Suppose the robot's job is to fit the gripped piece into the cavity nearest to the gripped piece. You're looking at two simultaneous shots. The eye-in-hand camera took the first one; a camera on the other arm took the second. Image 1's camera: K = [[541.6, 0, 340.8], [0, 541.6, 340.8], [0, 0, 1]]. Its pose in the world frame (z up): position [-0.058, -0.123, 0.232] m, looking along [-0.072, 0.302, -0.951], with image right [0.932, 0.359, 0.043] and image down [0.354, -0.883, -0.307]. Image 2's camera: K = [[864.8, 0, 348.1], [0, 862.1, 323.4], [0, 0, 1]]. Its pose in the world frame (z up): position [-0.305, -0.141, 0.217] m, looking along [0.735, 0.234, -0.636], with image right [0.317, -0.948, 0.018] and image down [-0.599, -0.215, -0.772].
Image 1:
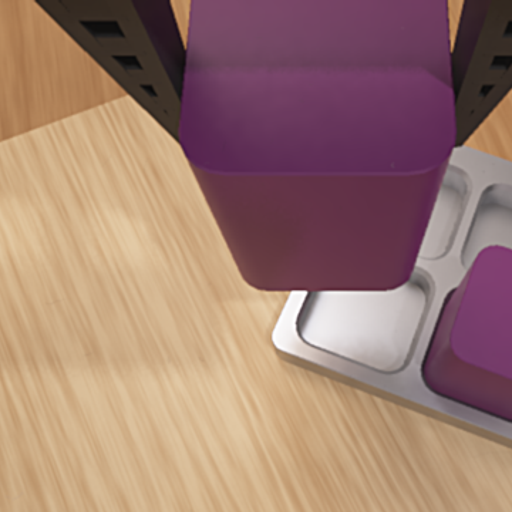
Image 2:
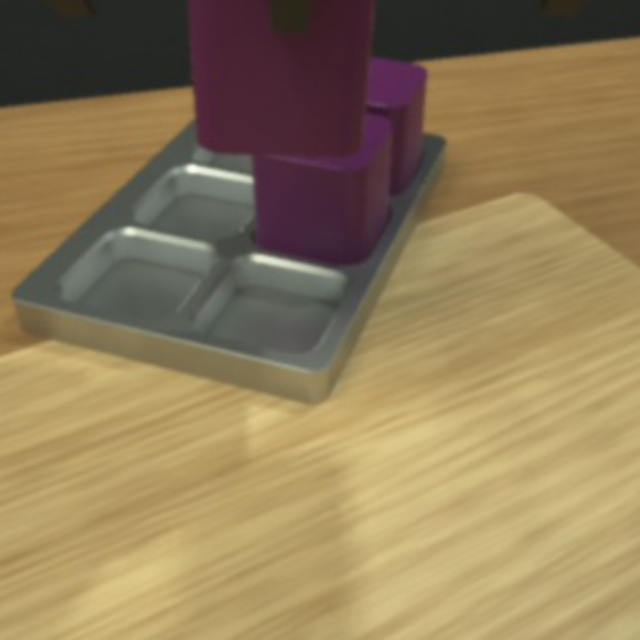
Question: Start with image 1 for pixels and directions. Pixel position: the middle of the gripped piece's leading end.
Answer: (326, 211)
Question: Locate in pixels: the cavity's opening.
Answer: (366, 305)
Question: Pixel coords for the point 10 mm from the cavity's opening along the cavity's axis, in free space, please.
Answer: (368, 296)
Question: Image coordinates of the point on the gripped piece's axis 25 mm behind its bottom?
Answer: (323, 158)
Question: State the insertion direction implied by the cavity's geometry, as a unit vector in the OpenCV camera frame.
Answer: [-0.04, 0.31, 0.95]
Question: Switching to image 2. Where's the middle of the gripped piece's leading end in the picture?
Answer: (280, 115)
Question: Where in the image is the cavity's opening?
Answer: (272, 300)
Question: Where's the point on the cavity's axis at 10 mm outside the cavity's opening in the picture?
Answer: (271, 279)
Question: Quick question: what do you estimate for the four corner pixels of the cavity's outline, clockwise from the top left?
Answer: (240, 253), (353, 277), (310, 354), (185, 325)
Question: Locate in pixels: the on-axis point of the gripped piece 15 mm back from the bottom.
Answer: (281, 68)
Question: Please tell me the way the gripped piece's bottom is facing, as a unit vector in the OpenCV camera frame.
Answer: [-0.07, 0.74, 0.67]
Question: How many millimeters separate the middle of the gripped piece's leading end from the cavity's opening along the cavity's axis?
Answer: 84.6 mm
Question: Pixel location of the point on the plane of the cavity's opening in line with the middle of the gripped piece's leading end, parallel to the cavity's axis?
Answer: (288, 331)
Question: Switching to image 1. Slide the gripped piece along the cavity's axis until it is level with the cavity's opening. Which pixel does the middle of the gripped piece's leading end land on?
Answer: (323, 318)
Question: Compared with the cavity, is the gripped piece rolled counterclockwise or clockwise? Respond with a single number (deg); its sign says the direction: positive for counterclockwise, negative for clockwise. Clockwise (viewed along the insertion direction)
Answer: 21.1
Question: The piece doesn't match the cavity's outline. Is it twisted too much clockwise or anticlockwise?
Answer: anticlockwise
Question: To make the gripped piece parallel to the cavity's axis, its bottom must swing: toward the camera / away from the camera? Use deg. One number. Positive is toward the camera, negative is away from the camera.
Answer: 2.9
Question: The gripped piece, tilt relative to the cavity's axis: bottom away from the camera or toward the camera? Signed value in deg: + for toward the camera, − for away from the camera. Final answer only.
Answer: -2.9
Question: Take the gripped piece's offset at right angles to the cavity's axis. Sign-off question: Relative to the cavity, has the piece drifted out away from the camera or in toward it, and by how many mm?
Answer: In toward the camera, 8.4 mm
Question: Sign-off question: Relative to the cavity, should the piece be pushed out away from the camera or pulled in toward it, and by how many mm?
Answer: Out away from the camera, 8.4 mm
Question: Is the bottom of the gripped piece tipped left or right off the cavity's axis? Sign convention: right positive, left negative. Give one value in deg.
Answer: 2.1
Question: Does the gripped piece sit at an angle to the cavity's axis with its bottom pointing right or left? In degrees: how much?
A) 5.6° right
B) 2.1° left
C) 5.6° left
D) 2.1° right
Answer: D
